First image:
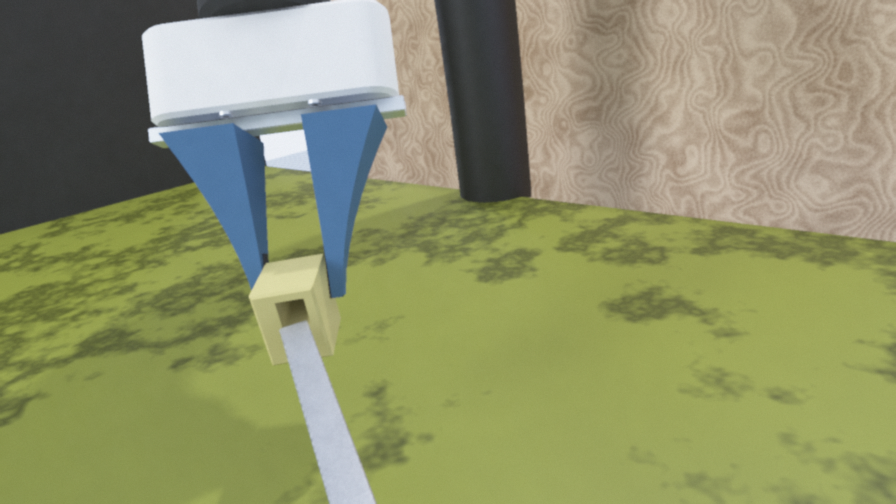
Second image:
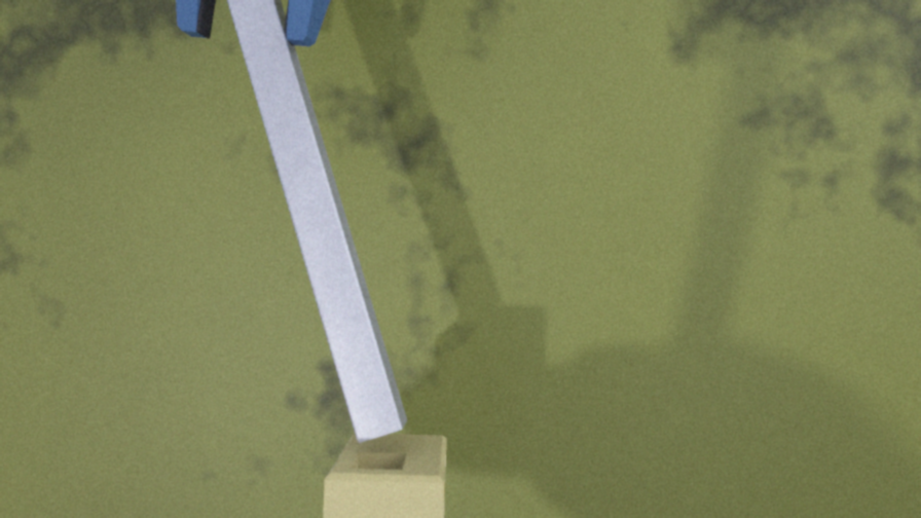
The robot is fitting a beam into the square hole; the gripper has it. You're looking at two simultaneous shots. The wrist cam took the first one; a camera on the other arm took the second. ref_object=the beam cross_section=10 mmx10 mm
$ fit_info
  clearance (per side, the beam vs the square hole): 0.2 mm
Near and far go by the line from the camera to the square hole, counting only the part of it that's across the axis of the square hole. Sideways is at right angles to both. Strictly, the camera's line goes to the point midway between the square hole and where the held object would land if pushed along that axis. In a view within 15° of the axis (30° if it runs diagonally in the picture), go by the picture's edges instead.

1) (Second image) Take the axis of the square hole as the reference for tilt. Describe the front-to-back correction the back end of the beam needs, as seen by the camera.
Leaning toward the camera

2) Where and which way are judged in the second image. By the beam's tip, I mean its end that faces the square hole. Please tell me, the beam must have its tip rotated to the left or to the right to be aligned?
To the left.

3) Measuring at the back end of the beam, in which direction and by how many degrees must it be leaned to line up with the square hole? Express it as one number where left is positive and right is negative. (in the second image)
-19°

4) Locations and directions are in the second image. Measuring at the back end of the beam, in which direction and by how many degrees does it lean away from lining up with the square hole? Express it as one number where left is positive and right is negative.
+19°

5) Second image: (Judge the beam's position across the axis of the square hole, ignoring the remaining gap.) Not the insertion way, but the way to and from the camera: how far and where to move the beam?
7.0 mm closer to the camera

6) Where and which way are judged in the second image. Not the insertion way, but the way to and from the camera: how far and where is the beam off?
7.0 mm too far from the camera

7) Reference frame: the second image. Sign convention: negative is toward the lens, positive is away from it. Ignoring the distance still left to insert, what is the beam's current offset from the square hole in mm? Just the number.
7.0
